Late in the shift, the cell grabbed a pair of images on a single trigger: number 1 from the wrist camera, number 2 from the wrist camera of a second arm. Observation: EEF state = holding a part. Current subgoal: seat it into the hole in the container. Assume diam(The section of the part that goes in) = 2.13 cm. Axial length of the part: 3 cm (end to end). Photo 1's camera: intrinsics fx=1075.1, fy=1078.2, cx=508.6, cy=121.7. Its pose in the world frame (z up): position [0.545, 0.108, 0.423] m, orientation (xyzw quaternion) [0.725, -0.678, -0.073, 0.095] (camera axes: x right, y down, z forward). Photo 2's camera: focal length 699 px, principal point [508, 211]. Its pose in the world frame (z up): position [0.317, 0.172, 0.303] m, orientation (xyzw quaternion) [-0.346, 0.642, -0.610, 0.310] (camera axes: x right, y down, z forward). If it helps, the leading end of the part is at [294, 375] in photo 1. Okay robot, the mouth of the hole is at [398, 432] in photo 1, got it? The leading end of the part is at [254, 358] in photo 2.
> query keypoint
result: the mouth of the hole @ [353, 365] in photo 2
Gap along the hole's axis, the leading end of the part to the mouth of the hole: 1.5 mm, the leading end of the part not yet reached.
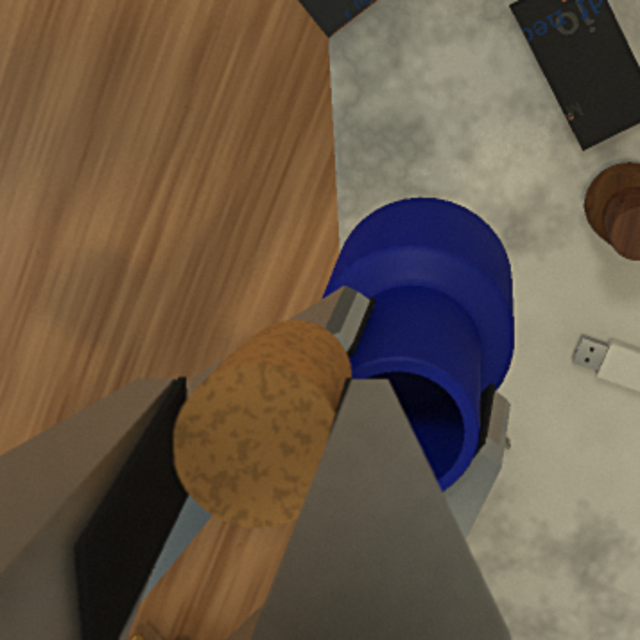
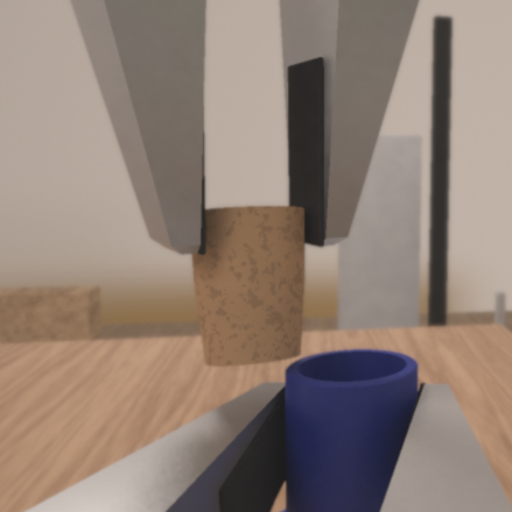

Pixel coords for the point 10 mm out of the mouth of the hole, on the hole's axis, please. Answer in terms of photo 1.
[393, 464]
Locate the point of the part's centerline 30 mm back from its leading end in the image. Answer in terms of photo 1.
[257, 445]
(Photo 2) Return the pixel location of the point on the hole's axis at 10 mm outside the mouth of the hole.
[352, 317]
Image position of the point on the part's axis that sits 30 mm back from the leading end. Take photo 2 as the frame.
[248, 212]
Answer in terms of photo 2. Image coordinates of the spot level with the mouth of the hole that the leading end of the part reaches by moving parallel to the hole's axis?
[254, 366]
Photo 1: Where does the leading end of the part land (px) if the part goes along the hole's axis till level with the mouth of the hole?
[296, 370]
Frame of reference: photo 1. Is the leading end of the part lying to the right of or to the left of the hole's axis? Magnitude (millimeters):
left, 18.9 mm
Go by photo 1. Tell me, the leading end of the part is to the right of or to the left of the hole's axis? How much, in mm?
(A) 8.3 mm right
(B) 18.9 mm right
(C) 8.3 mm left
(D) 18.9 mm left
D
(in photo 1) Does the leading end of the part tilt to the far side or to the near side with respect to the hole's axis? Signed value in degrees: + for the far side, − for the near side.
8.6
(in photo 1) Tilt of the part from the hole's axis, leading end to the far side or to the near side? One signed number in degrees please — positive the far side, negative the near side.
8.6
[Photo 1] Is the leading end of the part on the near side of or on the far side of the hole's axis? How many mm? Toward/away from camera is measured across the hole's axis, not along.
near side, 6.3 mm
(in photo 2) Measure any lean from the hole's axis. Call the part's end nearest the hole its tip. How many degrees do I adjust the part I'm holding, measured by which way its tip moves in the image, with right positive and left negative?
-2.3°
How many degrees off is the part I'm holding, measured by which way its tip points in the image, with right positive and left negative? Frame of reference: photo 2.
2.3°
